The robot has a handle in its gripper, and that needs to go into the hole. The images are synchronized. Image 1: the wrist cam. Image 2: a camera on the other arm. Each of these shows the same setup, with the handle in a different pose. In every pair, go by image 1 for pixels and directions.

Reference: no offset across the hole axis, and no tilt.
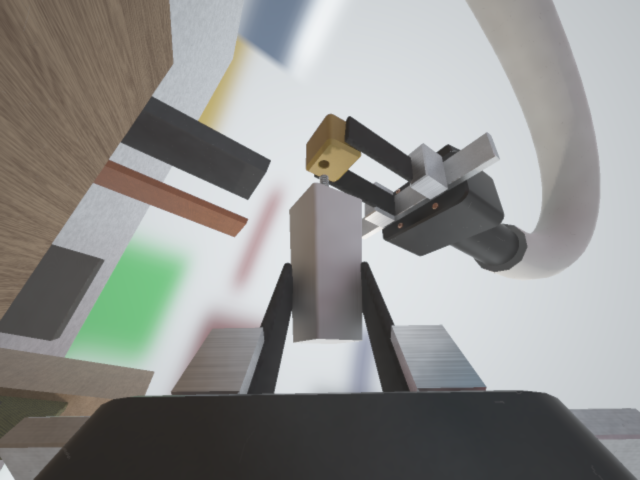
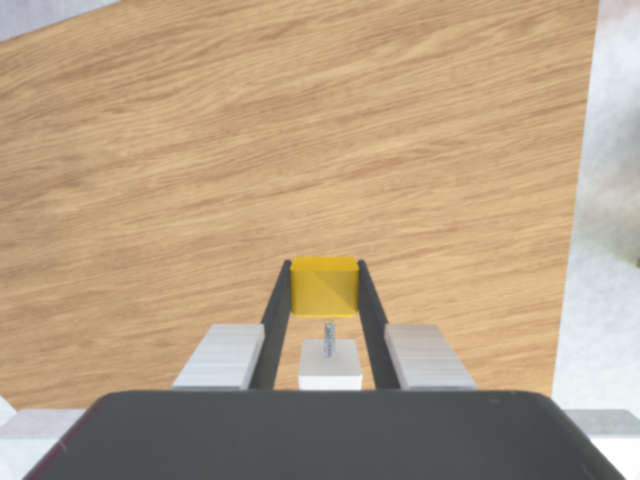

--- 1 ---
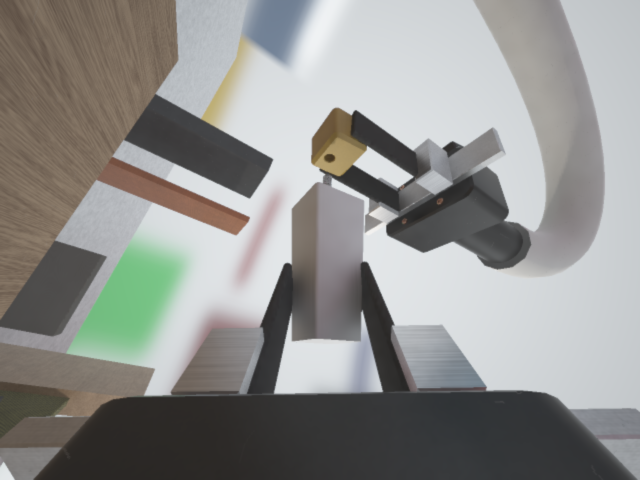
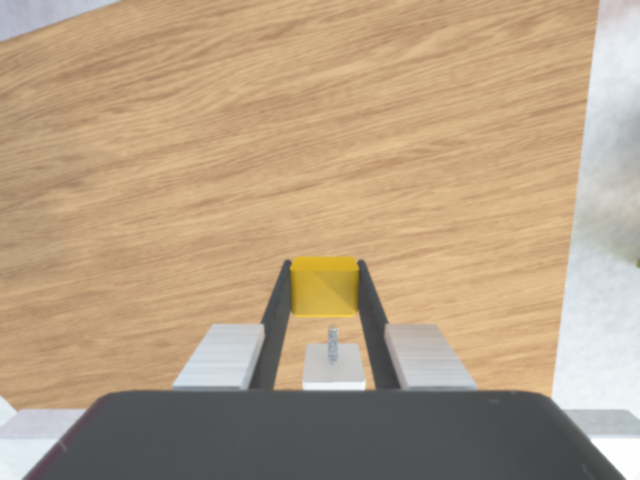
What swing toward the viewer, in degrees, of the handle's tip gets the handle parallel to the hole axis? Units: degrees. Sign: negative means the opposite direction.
0
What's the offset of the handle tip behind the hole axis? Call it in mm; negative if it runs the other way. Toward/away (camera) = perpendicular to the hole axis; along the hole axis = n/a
1
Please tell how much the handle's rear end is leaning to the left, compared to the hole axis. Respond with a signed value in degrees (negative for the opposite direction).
1
